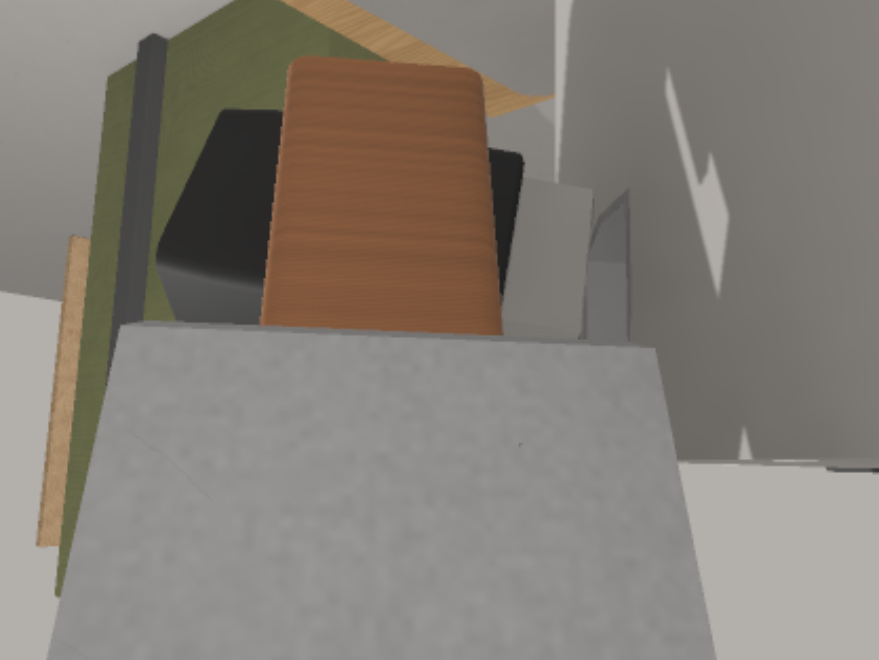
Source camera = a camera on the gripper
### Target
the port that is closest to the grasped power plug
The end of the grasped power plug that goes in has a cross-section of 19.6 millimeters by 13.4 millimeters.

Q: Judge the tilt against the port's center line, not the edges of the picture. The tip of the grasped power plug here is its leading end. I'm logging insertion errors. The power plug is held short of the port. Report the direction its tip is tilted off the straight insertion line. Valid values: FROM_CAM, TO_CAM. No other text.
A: TO_CAM
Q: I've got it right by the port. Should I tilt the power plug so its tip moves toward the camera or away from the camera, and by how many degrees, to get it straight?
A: Tip away from the camera, 9°
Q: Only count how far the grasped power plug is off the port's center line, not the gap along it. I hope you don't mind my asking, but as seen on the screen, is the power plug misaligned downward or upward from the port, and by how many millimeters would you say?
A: Upward, 1.3 mm
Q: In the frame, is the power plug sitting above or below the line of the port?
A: Above
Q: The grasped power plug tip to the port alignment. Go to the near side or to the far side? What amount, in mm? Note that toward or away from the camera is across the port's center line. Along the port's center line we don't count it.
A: near side, 0.3 mm
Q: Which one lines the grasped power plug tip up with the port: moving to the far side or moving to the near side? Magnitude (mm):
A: near side, 0.3 mm
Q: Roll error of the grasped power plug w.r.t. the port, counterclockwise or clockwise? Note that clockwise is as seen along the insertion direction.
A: counterclockwise
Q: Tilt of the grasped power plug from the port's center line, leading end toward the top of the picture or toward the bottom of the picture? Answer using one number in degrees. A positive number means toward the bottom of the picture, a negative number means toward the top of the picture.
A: 8
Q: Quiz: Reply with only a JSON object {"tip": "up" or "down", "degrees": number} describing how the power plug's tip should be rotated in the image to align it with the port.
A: {"tip": "up", "degrees": 8}
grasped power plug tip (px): (575, 293)
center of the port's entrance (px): (605, 306)
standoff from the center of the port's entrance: 3.4 mm
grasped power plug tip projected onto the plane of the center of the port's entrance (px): (605, 294)
